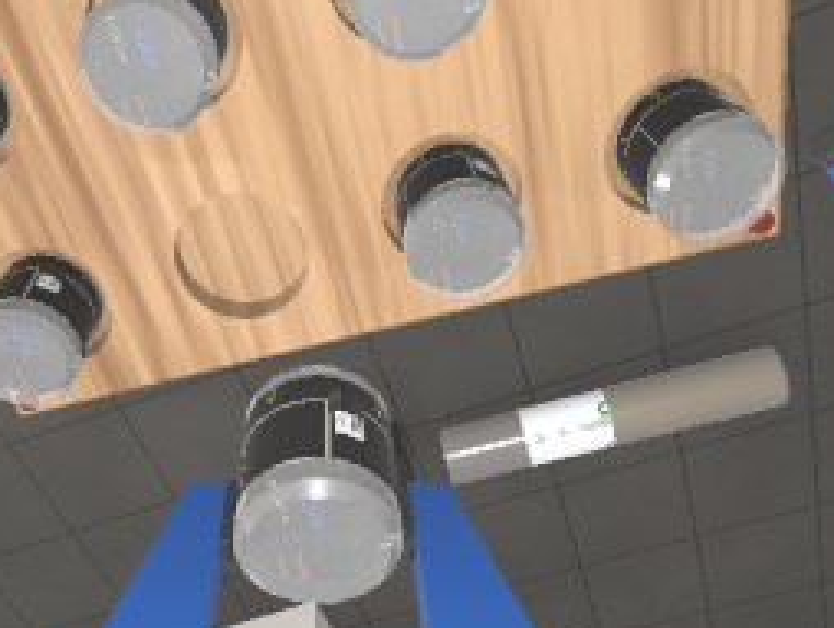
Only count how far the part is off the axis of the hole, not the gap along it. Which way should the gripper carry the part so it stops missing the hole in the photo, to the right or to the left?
It should carry it to the left.

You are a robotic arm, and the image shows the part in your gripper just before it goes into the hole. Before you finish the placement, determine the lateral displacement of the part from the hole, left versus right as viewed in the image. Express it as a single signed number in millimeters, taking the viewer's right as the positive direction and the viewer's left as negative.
+18.6 mm

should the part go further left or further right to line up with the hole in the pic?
further left
